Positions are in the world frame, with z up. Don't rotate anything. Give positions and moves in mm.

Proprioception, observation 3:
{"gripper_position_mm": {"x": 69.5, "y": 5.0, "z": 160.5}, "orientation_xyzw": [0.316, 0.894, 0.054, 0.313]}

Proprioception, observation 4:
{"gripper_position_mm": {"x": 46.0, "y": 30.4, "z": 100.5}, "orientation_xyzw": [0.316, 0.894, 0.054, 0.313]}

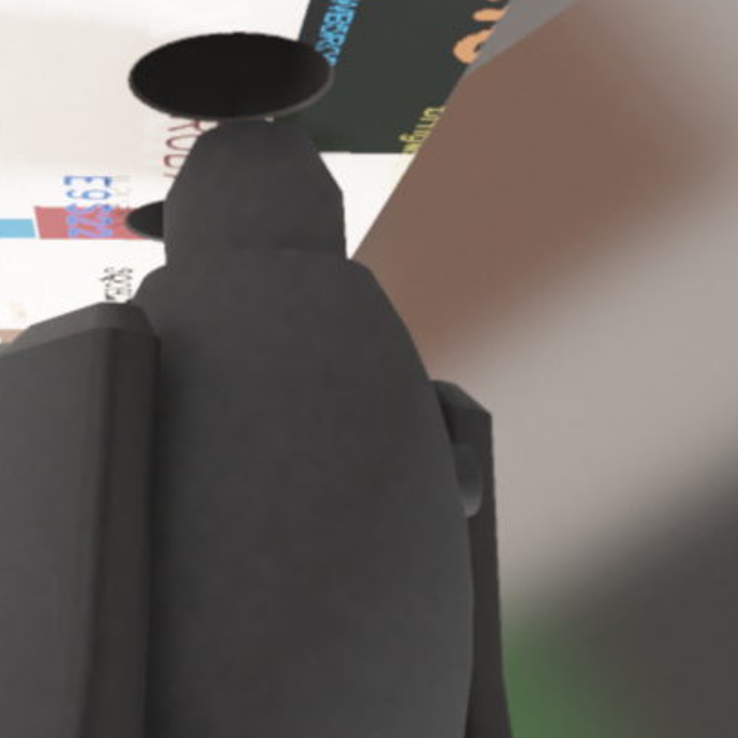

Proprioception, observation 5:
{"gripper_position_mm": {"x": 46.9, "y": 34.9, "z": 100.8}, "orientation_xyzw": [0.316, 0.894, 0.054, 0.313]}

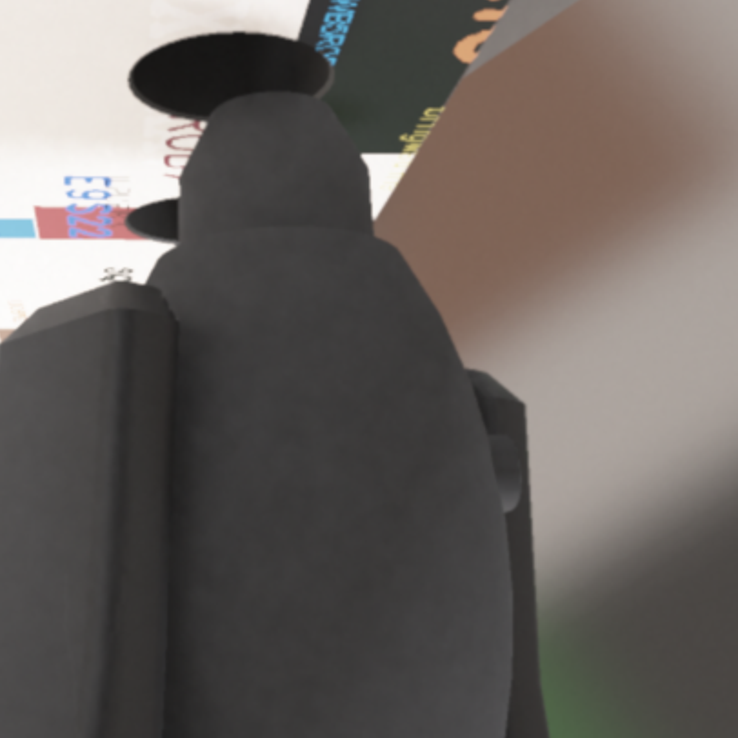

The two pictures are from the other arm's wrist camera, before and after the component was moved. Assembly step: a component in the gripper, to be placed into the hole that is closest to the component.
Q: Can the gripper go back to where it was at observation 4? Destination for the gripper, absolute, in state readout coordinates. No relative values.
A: {"x": 46.0, "y": 30.4, "z": 100.5}
